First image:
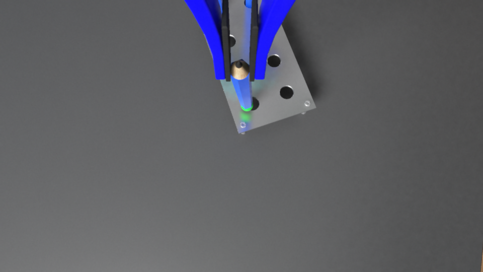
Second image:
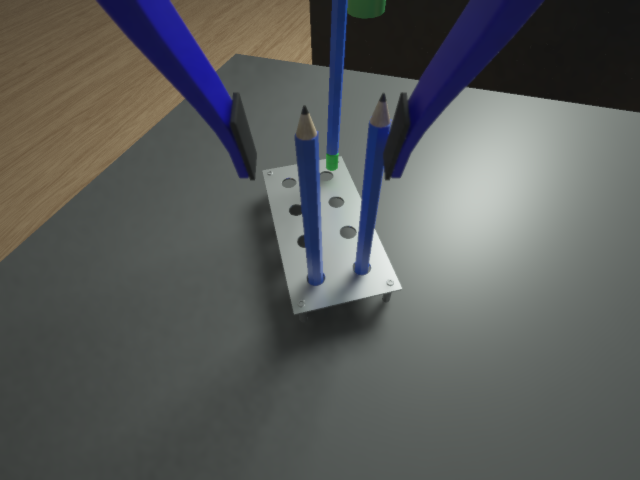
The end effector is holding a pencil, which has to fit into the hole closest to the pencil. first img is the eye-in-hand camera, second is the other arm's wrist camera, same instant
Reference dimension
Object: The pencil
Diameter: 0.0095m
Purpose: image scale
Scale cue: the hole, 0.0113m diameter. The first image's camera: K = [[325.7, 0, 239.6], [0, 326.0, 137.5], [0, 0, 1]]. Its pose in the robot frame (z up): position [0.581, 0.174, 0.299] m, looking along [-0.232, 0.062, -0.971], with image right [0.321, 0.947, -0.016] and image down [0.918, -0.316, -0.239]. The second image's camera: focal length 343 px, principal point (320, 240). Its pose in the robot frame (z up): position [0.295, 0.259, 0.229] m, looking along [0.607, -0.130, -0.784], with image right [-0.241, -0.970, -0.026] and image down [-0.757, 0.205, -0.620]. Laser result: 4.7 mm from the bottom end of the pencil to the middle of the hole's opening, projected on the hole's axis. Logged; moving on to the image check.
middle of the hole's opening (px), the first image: (252, 103)
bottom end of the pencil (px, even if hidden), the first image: (247, 105)
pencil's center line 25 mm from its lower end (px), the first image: (246, 101)
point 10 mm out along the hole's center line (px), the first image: (252, 99)
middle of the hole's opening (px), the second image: (326, 175)
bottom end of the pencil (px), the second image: (331, 168)
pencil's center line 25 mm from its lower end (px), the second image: (333, 138)
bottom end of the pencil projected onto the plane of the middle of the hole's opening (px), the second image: (331, 173)
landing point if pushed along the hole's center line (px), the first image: (247, 107)
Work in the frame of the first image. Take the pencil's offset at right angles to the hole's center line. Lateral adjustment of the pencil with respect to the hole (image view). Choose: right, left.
Right
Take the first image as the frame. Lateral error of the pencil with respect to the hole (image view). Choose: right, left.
Left
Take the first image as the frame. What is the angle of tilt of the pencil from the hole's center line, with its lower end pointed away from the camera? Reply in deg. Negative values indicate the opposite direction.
+13
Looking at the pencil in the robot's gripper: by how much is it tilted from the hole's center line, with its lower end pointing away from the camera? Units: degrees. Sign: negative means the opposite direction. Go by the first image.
+13
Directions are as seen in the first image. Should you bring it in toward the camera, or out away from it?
Out away from it
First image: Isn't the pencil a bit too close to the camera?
Yes
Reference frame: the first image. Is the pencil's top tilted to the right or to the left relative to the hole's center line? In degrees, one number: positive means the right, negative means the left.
-1
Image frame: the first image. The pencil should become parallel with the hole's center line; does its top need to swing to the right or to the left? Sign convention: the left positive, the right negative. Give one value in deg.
-1
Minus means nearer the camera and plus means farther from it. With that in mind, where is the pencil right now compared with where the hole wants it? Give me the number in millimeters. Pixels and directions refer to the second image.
+2.9 mm
